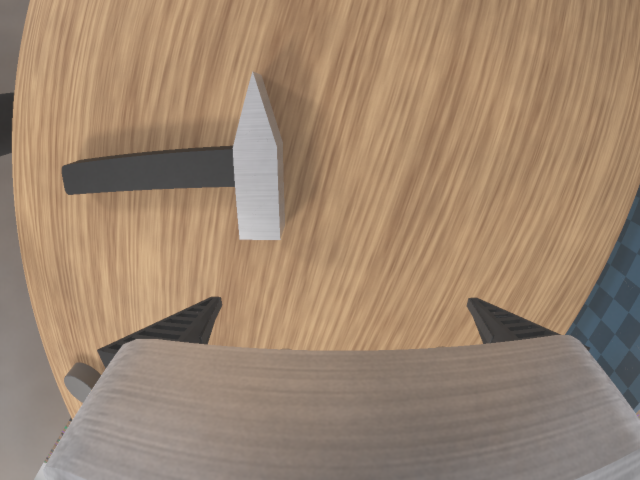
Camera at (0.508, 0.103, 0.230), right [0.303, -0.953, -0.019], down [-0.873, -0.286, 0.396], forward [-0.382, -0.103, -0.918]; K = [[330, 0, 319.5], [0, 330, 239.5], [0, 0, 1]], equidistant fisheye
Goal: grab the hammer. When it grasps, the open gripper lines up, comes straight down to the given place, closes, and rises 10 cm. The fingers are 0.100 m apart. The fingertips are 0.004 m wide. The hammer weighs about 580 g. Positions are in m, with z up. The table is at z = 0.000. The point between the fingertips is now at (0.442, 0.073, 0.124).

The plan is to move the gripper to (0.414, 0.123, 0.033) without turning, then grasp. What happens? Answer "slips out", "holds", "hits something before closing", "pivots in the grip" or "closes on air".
closes on air

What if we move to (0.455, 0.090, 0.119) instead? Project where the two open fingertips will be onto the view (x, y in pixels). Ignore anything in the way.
(192, 253) and (445, 256)

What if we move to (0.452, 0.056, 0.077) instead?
(283, 242) and (470, 244)

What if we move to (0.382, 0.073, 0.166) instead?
(183, 458) and (421, 468)

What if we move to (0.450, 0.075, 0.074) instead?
(247, 232) and (437, 234)

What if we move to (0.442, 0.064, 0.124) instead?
(243, 307) and (483, 306)

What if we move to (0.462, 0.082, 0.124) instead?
(206, 249) and (472, 252)

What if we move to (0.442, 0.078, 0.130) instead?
(206, 305) and (462, 307)

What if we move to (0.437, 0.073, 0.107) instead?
(230, 287) and (449, 288)
